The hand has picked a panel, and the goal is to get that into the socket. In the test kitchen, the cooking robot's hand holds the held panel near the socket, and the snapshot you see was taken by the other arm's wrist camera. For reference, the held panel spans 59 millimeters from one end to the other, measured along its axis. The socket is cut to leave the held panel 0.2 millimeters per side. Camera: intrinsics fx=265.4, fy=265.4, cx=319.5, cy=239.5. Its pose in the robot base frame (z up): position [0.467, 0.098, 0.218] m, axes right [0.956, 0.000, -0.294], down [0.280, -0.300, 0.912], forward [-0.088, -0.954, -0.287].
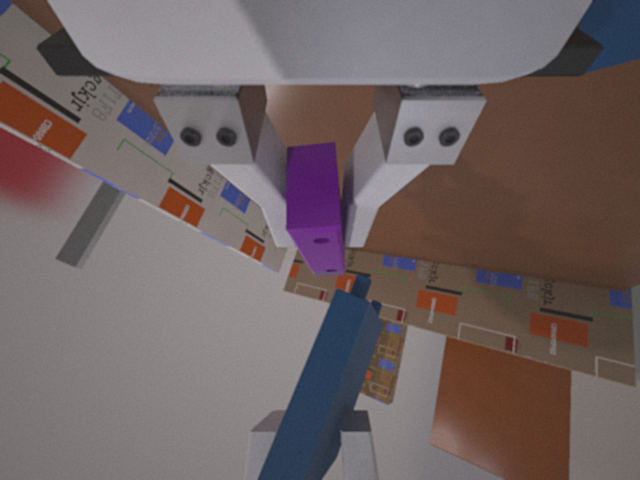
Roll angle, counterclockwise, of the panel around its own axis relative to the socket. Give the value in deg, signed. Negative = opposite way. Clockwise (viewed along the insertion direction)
10
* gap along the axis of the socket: 13.1 mm

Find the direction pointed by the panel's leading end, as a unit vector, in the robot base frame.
[0.11, 0.01, -0.99]

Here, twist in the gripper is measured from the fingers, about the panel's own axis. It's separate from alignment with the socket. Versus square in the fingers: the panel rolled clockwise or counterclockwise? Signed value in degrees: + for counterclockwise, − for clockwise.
11

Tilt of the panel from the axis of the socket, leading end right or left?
right

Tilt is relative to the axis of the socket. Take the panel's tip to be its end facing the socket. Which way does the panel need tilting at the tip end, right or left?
Left
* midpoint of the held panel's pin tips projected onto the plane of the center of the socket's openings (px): x=368, y=256
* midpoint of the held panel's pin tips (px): x=372, y=291
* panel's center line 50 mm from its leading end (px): x=314, y=444

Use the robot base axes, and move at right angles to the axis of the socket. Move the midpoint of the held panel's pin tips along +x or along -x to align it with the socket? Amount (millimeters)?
-x, 14.4 mm
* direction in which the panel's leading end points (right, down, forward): [0.40, -0.88, 0.26]
